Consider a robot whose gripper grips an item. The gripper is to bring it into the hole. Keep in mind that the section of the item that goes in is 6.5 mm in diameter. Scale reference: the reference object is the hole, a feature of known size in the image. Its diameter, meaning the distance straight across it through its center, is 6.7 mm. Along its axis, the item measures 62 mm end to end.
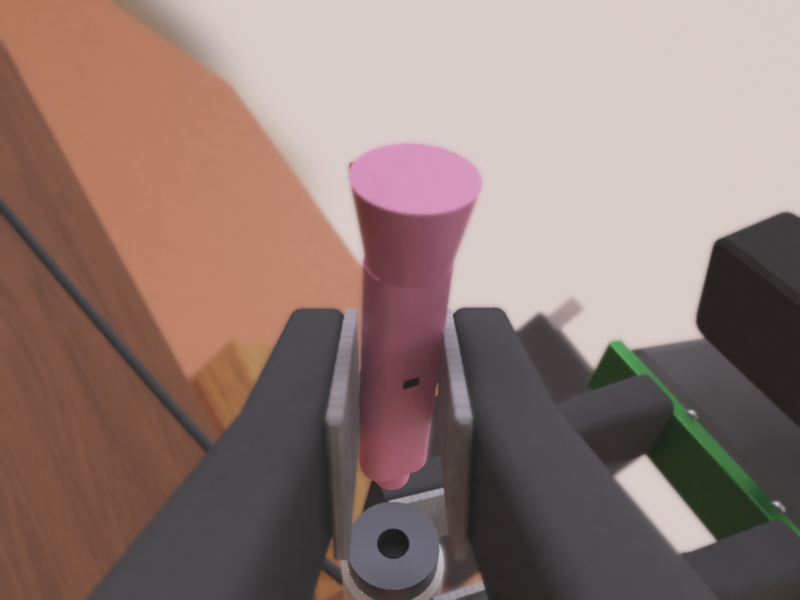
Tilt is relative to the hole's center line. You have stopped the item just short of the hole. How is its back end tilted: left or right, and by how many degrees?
Right, 2°
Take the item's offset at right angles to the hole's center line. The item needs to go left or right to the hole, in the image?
Right
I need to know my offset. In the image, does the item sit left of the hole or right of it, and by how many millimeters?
Left of it, 1 mm
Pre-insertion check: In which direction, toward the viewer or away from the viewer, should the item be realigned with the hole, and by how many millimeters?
Away from the viewer, 2 mm
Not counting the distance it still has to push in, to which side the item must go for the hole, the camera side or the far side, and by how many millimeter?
To the far side, 2 mm.
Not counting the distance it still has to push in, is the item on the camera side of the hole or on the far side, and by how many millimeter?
On the camera side, 2 mm.
